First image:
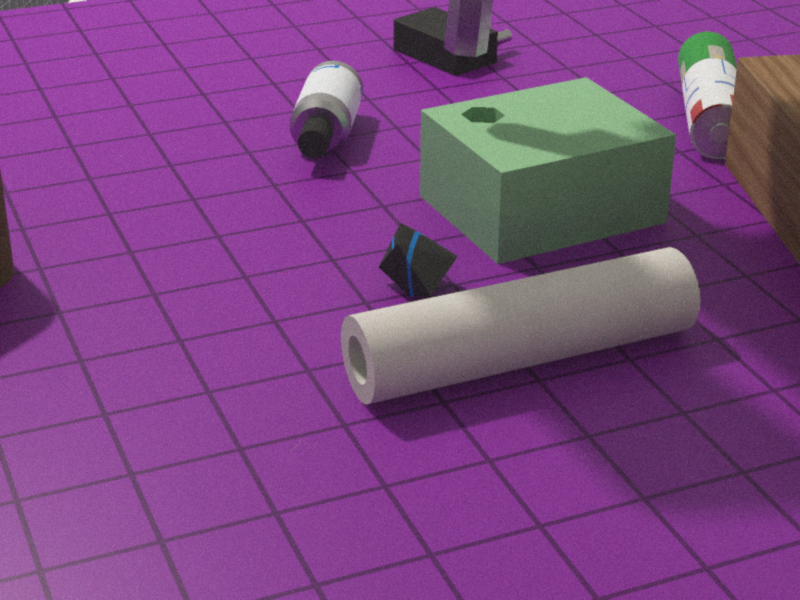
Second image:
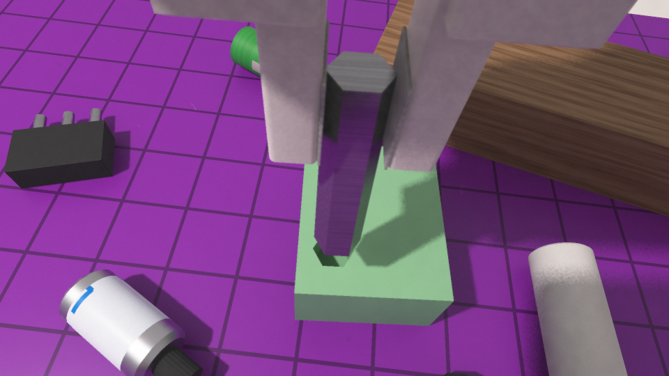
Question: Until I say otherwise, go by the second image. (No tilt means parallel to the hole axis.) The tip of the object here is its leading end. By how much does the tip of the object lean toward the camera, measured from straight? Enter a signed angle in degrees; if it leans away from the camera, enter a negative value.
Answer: 6°
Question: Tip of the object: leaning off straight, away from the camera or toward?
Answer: Toward
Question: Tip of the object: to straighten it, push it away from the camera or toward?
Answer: Away
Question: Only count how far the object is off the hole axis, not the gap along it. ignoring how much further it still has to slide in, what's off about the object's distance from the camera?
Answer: it's too close
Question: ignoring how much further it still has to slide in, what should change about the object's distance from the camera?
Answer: make it farther
